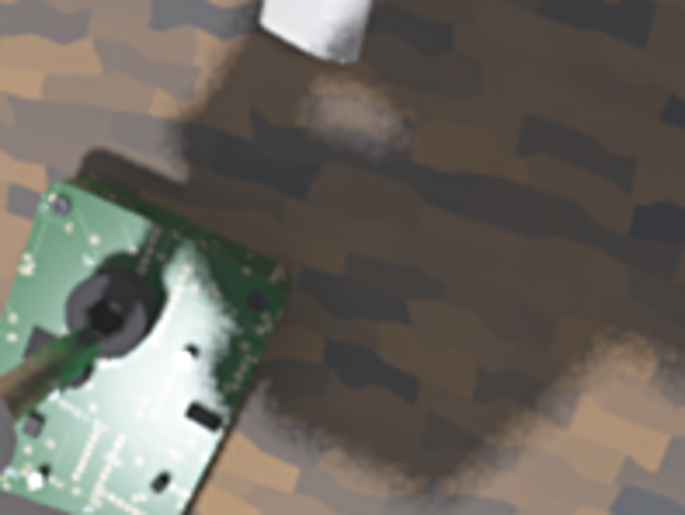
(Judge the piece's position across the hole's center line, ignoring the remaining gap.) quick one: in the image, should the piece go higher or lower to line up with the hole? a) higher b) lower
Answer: a
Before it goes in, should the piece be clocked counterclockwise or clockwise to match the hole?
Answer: counterclockwise
